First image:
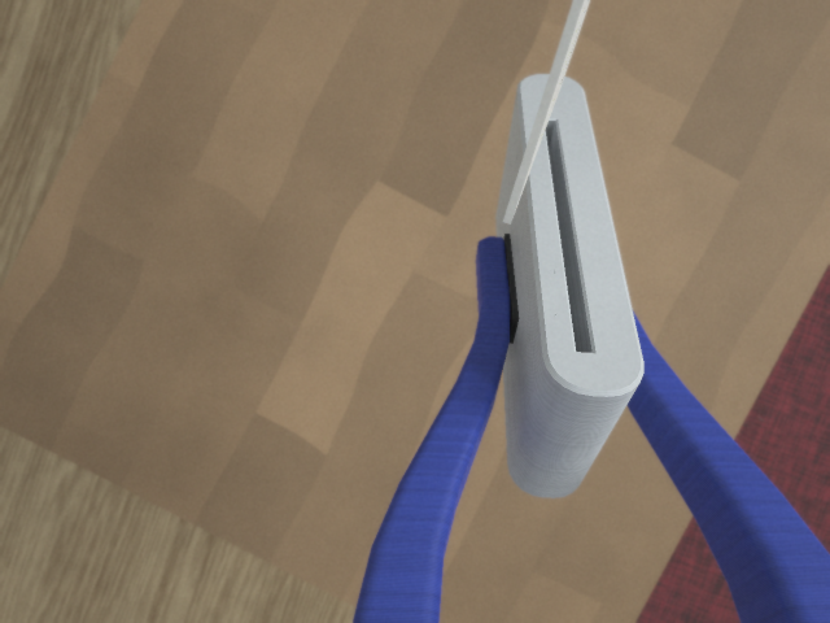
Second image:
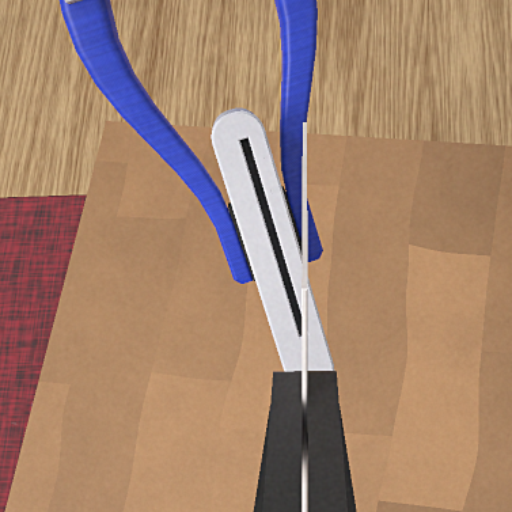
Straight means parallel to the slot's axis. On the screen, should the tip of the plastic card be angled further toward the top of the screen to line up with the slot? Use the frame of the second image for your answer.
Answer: No
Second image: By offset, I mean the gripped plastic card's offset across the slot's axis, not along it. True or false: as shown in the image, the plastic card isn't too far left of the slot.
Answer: True
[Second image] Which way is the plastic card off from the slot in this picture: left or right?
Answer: right
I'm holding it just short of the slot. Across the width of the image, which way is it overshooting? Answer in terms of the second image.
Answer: To the right.
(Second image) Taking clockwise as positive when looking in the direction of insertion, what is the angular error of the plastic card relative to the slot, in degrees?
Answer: 16°
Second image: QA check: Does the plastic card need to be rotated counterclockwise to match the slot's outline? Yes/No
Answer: Yes
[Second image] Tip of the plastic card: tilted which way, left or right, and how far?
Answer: 5° to the right
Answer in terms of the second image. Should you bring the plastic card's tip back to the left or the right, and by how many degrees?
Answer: The left, 5°
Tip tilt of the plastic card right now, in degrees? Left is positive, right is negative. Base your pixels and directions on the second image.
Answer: -5°
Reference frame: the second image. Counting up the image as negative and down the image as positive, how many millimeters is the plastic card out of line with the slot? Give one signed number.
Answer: -5.4 mm
